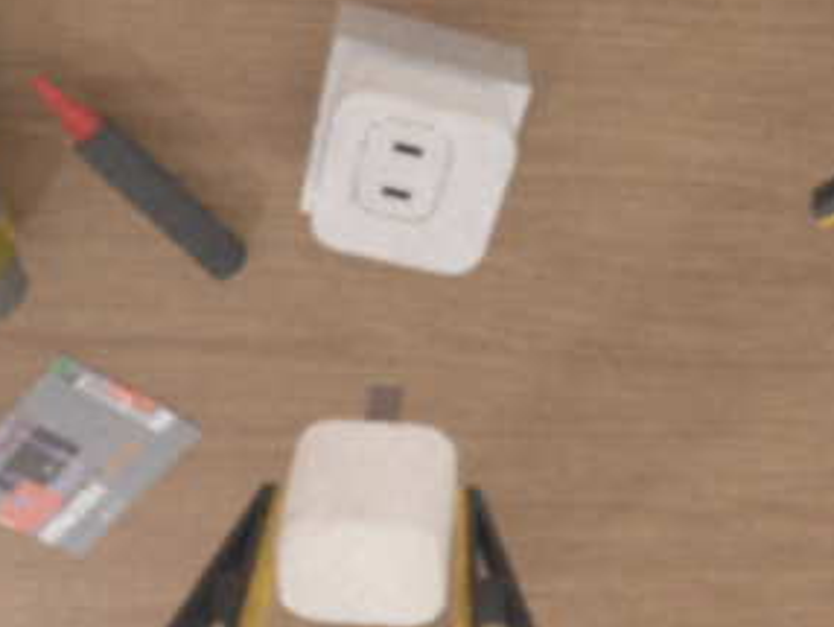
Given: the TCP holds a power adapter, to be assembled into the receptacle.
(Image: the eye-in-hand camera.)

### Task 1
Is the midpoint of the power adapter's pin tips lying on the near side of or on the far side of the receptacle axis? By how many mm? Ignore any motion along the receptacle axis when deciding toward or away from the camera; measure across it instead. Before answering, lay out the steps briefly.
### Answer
Tip at (388, 413), receptacle at (402, 172)
Gap along the axis ≈ 89.9 mm
Pushed straight in, it lands at (392, 175)
Its miss has a component of 3.9 px to the far side
Scale that way ≈ 3.55 px/mm
Offset = 3.9 / 3.55 = 1.1 mm
So: 1.1 mm to the far side

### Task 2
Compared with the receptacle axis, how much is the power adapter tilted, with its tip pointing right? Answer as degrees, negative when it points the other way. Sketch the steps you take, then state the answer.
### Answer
Tip at (388, 413)
30 mm back along its center line: (369, 527)
If it were straight, that would be at (386, 529)
The difference has a component of 16.7 px left
At about 5.91 px/mm, that's 16.7 / 5.91 = 2.8 mm
Its back end leans asin(2.8 / 30) = 5° that way, so its tip points right
So: +5

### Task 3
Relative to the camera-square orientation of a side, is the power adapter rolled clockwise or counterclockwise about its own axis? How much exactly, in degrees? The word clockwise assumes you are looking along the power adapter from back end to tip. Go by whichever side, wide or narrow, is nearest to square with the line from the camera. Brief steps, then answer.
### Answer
Across its tip, its midline runs from (371, 412) to (404, 414)
Square to the camera, that would run from (371, 410) to (404, 415)
So it's rolled about 8° counterclockwise
So: 8° counterclockwise

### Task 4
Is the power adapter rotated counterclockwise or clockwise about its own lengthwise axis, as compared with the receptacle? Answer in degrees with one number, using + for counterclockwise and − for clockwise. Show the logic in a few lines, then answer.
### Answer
Across its tip, its midline runs from (371, 412) to (404, 414)
Matched to the receptacle, that would run from (372, 409) to (404, 417)
So it's rolled about 13° counterclockwise
So: +13

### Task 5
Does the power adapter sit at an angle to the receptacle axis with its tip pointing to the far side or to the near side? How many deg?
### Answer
1° to the far side

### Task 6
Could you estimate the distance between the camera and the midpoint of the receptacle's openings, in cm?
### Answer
28.2 cm

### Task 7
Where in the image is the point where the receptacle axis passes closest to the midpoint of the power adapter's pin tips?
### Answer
(401, 409)
